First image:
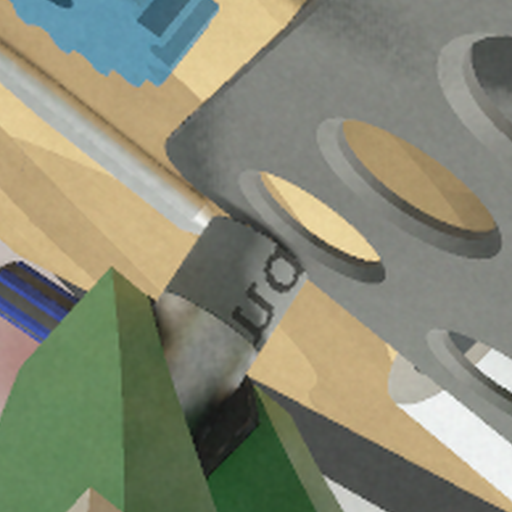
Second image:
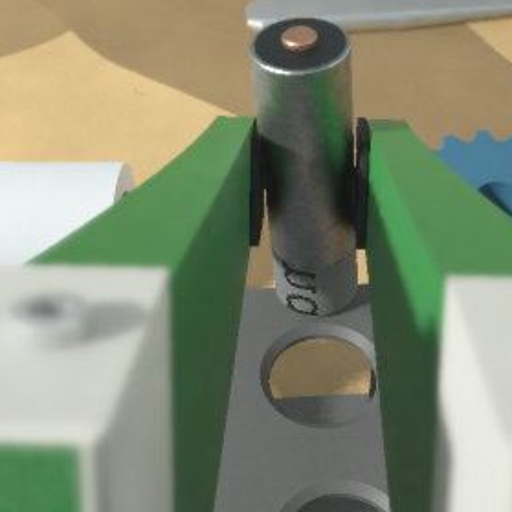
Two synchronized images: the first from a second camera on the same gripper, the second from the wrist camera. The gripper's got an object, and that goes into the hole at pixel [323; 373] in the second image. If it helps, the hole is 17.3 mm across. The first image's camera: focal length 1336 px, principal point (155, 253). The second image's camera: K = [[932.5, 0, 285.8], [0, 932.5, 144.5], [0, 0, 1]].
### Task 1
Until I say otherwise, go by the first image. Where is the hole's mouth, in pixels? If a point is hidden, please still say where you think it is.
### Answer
(310, 228)
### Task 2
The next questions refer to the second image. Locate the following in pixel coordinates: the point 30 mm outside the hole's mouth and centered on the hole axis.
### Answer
(328, 240)
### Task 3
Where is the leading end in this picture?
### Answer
(316, 285)
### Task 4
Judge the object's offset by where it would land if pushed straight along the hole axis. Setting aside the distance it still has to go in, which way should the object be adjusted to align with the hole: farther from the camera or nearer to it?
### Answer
Nearer
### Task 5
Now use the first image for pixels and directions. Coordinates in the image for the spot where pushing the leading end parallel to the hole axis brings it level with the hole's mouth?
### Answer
(263, 242)
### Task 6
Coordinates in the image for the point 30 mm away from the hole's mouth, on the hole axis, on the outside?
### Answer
(152, 440)
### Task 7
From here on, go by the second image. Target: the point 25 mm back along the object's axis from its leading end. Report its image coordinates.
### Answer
(309, 176)
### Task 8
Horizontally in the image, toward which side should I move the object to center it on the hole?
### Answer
The right.
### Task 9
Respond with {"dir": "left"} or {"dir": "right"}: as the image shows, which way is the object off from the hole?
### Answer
{"dir": "left"}
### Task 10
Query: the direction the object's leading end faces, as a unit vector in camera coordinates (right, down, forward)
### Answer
[0.07, 0.77, 0.63]
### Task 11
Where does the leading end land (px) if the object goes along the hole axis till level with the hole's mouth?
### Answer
(316, 287)
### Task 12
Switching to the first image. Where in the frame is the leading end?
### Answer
(260, 246)
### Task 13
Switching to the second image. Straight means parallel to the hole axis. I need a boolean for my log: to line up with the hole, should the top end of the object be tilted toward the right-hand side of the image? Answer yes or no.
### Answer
yes
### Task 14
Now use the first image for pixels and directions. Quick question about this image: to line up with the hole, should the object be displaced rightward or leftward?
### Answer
It should be displaced rightward.
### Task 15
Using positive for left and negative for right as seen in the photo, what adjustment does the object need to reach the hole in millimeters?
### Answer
-3.5 mm
